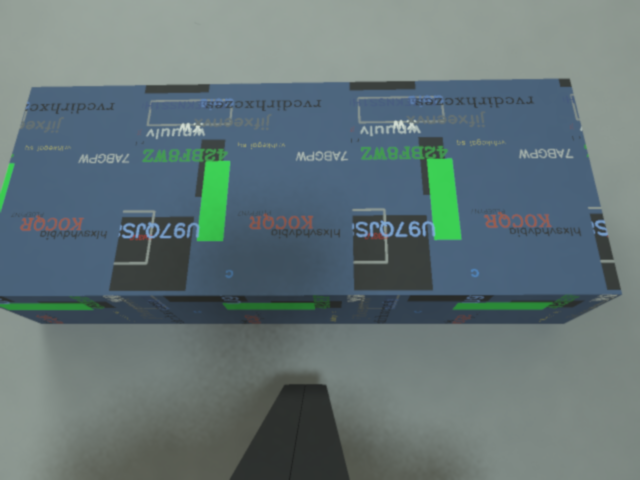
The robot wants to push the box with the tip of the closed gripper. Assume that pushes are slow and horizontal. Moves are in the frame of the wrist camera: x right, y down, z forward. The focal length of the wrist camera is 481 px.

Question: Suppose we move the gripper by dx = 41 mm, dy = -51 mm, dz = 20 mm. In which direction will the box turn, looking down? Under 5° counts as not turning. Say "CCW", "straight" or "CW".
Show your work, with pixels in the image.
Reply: The push goes from (305, 389) to (415, 239).
In the image, it goes mostly up.
The center of mass is at (297, 205).
The push's line passes right of the center of mass.
Pushing up, right of the center of mass, turns it counterclockwise.
Answer: CCW
